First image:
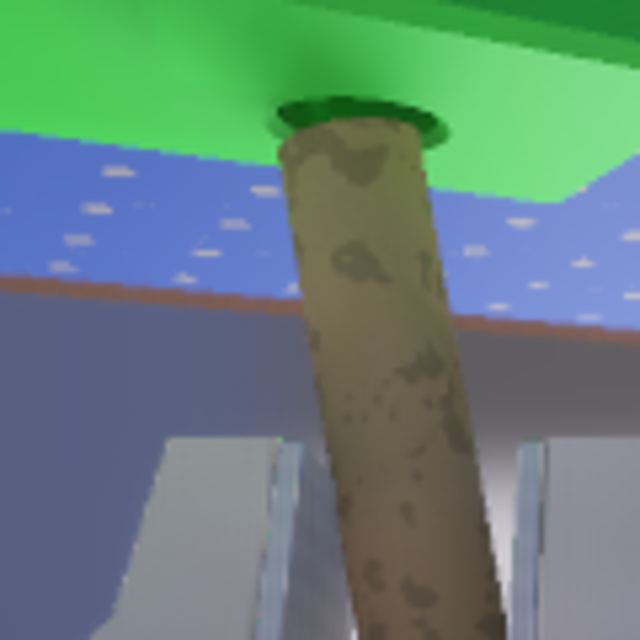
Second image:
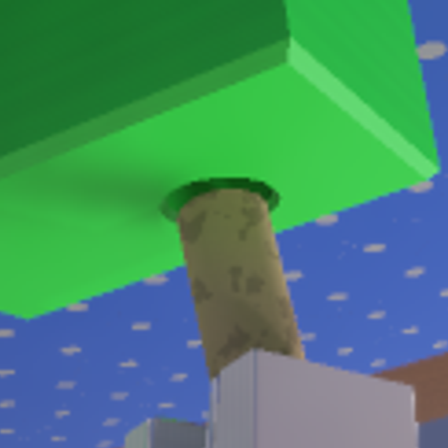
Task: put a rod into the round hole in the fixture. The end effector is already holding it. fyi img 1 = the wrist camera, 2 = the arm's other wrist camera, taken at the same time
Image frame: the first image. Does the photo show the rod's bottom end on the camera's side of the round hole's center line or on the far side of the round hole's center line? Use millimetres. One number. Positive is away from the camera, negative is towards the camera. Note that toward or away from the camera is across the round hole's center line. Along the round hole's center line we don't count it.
0.7
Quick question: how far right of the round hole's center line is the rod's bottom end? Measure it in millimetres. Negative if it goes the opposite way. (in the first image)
-0.7
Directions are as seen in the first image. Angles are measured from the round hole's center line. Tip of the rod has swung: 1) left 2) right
1
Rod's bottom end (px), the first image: (349, 145)
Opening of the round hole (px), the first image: (358, 129)
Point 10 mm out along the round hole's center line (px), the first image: (356, 248)
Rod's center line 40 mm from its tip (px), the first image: (433, 631)
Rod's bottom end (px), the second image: (222, 216)
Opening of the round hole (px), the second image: (220, 204)
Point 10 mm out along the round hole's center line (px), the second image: (230, 278)
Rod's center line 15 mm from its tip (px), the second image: (246, 319)
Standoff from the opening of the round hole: 1.2 mm
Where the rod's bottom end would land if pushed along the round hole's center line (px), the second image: (221, 207)
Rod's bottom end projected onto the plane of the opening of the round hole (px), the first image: (349, 131)
